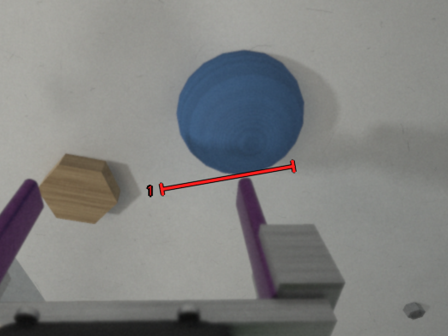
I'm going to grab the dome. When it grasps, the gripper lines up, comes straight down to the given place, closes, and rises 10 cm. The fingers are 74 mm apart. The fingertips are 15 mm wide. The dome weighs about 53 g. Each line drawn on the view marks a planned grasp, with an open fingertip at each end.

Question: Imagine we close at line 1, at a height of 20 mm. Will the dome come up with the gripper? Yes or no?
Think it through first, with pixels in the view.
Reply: Open fingertips: (161, 189) and (293, 166)
Way in: clear.
The fingers overlap it by 8 mm from their tips.
They meet a corner or a slope.
That's too steep for friction to hold.
Answer: No
